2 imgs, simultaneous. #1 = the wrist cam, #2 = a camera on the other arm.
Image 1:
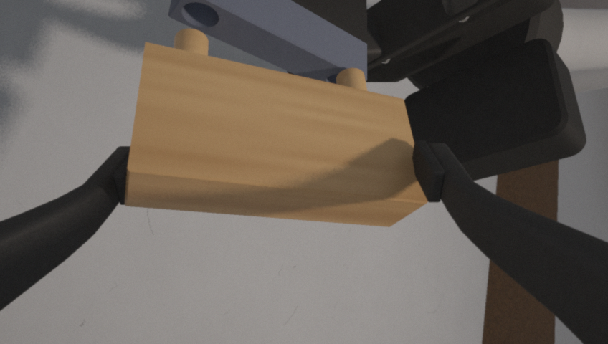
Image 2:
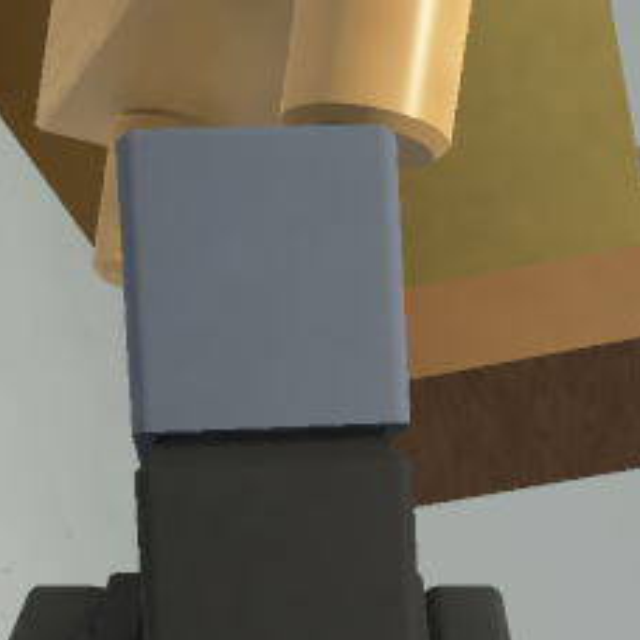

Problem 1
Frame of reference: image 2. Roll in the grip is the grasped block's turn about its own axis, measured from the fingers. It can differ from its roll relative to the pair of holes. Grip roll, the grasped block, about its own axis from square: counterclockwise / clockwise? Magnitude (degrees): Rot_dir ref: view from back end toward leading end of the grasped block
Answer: Clockwise, 23°

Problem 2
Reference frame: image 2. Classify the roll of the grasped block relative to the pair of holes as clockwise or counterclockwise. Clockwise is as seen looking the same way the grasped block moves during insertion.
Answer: Counterclockwise

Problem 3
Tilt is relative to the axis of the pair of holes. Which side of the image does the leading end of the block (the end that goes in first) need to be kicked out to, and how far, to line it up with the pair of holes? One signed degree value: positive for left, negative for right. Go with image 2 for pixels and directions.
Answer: -11°
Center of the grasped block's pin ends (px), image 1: [276, 58]
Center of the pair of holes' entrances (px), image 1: [277, 52]
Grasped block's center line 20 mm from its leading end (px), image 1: [281, 126]
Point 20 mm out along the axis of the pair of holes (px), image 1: [271, 126]
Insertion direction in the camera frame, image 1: [0.05, -0.94, 0.33]
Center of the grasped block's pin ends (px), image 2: [231, 231]
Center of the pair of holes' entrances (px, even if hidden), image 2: [234, 265]
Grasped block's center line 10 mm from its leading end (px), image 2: [257, 47]
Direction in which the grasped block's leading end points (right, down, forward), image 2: [-0.14, 0.99, 0.03]
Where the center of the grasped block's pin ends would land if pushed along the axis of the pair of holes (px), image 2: [232, 265]
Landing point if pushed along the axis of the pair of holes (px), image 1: [277, 52]

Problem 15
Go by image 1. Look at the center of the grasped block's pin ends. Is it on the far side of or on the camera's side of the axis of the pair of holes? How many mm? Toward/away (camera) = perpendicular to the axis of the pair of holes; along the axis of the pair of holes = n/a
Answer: 0.0 mm

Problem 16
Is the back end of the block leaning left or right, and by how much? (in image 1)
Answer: Right, 6°

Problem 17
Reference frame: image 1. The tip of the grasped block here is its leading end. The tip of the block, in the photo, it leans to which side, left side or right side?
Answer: left
